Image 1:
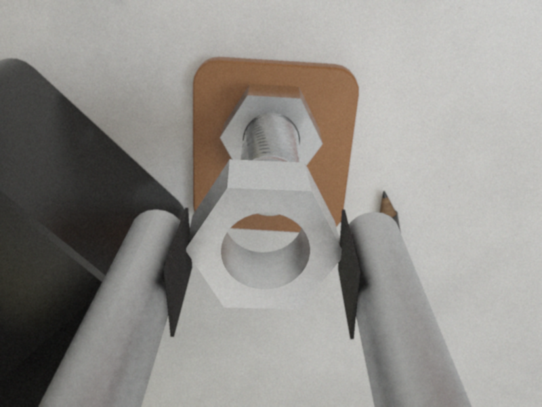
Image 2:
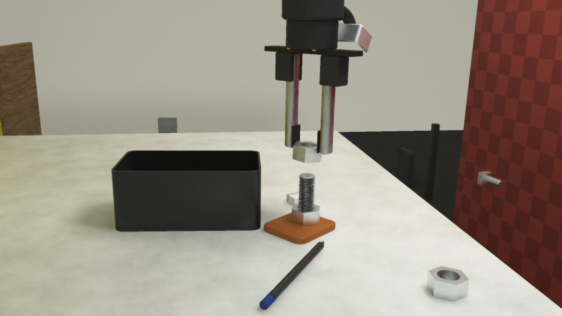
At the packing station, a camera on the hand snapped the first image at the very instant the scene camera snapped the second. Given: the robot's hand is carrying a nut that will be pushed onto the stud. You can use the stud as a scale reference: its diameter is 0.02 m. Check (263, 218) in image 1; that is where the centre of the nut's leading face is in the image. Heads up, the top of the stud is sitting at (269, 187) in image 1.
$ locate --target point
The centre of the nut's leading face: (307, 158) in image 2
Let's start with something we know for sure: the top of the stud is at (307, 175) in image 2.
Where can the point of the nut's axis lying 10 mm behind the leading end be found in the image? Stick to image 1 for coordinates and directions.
(264, 237)
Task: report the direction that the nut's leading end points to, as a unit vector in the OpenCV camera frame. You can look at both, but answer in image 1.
[-0.03, -0.44, 0.90]
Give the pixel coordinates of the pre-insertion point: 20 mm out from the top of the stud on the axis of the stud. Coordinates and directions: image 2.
(307, 158)
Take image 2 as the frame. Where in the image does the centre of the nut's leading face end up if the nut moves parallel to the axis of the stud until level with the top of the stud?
(306, 174)
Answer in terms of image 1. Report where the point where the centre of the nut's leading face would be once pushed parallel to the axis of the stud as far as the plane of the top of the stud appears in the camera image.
(265, 186)
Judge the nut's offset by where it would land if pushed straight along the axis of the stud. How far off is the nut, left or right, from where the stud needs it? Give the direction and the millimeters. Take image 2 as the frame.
0.7 mm left
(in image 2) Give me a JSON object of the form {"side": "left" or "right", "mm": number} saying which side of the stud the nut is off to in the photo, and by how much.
{"side": "left", "mm": 0.7}
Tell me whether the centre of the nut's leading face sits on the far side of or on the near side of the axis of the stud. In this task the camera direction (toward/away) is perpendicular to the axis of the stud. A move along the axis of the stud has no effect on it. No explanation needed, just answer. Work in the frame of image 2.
Far side
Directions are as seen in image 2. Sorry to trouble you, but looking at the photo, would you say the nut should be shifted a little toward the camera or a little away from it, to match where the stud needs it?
toward
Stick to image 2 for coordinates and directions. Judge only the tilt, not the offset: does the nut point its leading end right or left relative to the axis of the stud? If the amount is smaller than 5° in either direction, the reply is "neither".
neither
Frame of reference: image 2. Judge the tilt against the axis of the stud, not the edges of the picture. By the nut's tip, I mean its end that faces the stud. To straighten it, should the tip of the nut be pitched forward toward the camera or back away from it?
The tip should be pitched forward toward the camera.
